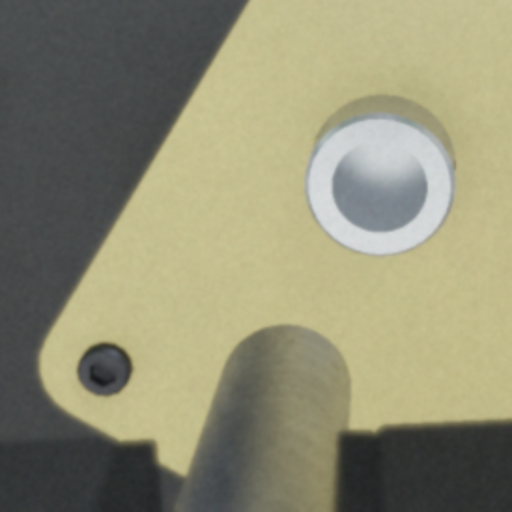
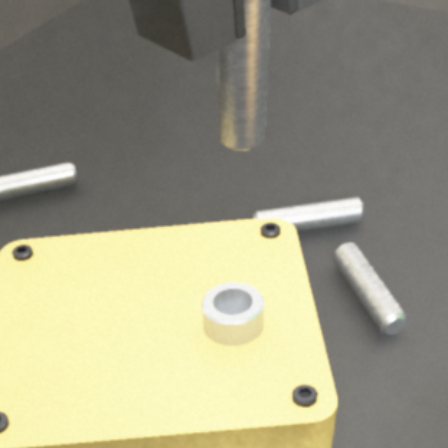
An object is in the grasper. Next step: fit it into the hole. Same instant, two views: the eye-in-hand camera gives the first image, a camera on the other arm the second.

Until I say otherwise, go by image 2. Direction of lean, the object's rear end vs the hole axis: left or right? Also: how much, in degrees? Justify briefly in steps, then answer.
Tip at (241, 140)
10 mm back along its center line: (242, 79)
If it were straight, that would be at (240, 74)
The difference has a component of 1.9 px right
At about 7.02 px/mm, that's 1.9 / 7.02 = 0.3 mm
Its rear end leans asin(0.3 / 10) = 2° that way, so its tip points left
So: 2° right
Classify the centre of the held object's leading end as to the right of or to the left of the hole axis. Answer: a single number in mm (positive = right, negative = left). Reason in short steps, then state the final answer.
Tip at (241, 140), hole at (232, 301)
Gap along the axis ≈ 29.7 mm
Pushed straight in, it lands at (244, 290)
Its miss has a component of 11.8 px right
Scale that way ≈ 5.38 px/mm
Offset = 11.8 / 5.38 = 2.2 mm
So: 2.2
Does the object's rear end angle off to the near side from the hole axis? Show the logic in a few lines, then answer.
If it were straight, the object would be seen about 61° from end-on
It's seen about 54° from end-on
Its rear end leans 61 - 54 = 7° to the near side, so its tip points to the far side
So: yes
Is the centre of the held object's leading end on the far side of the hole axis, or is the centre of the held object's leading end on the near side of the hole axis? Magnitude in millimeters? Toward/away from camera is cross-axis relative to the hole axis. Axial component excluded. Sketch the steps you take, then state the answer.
Image 2: tip at (241, 140), hole at (232, 301)
Image 1: tip at (286, 381), hole at (379, 187)
Let g be the gap along the axis, d the offset away from image 2's camera, and s the offset to the right in image 2
s ≈ 2.2 mm
In image 2 it looks 24.5 mm out along the axis: 0.76 g + 0.65 d - 0.01 s = 24.5
In image 1 it looks 11.3 mm out along the axis: 0.33 g + 0.84 d - 0.43 s = 11.3
Solving: g = 29.8 mm, d = 2.9 mm
So: 2.9 mm to the far side
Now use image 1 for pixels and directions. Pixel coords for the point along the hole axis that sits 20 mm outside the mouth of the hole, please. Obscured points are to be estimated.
(362, 291)
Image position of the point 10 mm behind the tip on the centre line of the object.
(272, 455)
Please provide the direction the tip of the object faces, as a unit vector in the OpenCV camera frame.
[-0.04, -0.11, 0.99]
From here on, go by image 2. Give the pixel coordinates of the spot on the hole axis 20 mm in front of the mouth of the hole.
(229, 207)
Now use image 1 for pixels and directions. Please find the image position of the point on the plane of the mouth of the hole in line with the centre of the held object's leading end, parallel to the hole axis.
(333, 201)
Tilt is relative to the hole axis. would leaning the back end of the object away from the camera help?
yes
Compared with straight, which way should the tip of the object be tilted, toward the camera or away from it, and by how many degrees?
Toward the camera, 7°
